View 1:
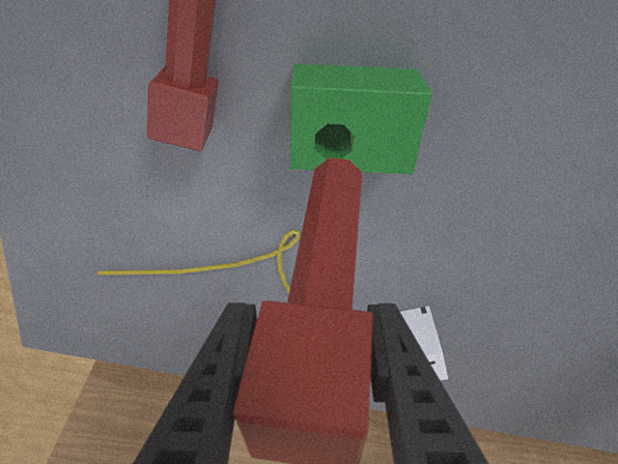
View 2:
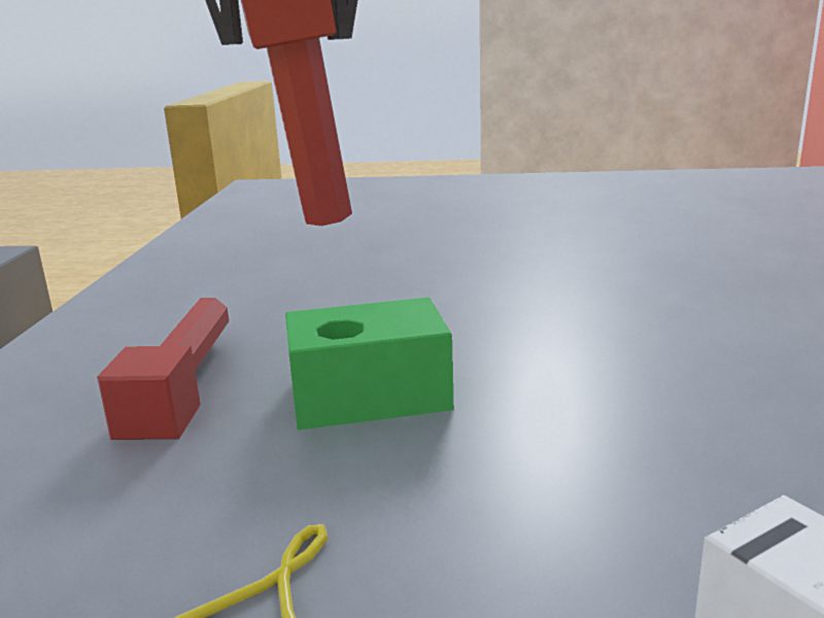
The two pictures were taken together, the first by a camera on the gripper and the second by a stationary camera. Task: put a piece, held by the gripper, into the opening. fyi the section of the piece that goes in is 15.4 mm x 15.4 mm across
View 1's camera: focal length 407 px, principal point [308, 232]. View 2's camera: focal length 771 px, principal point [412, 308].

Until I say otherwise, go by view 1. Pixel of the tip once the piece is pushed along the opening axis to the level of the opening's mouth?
[333, 128]
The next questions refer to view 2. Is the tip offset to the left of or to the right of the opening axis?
left
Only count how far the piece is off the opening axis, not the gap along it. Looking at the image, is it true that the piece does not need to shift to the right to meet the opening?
No
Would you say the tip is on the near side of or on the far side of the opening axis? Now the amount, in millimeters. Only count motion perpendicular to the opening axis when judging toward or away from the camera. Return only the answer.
6 mm to the far side
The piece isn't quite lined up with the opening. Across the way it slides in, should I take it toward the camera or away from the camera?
toward
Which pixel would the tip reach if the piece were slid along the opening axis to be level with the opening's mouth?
[336, 322]
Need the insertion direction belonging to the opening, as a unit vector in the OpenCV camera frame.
[0.04, 0.93, 0.37]
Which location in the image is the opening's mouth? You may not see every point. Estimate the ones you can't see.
[340, 329]
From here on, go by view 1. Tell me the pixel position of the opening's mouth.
[334, 142]
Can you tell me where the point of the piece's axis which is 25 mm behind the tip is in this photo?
[330, 232]
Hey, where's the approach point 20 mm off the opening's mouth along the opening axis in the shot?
[336, 167]
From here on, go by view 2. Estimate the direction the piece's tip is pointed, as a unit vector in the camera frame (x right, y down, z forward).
[0.13, 0.85, 0.51]
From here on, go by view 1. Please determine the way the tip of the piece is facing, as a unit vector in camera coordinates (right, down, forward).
[0.14, -0.72, 0.68]
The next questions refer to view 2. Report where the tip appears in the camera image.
[327, 215]
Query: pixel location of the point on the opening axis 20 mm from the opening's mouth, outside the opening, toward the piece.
[336, 273]
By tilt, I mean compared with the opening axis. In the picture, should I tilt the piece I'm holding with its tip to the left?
Yes
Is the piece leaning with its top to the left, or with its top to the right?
Top to the left
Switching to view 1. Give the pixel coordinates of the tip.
[337, 178]
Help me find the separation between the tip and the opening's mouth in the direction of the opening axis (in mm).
38
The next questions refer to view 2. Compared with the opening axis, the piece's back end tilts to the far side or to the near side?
near side
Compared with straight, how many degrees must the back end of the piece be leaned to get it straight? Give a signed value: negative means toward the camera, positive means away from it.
+8°
